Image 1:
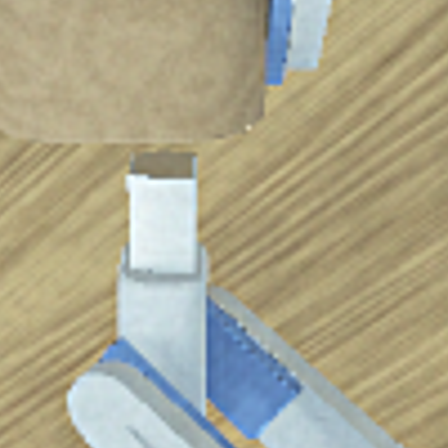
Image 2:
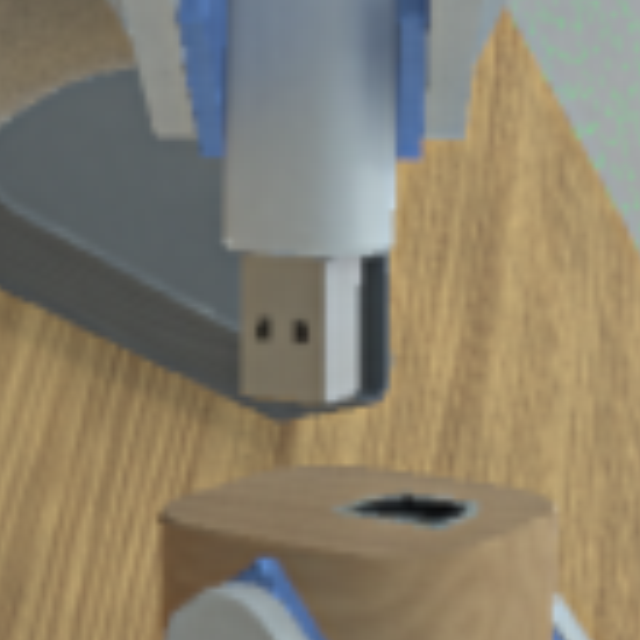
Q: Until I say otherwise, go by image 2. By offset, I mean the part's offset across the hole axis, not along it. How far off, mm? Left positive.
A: 9 mm
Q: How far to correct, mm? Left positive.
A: -9 mm
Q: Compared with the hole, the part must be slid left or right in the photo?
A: Right
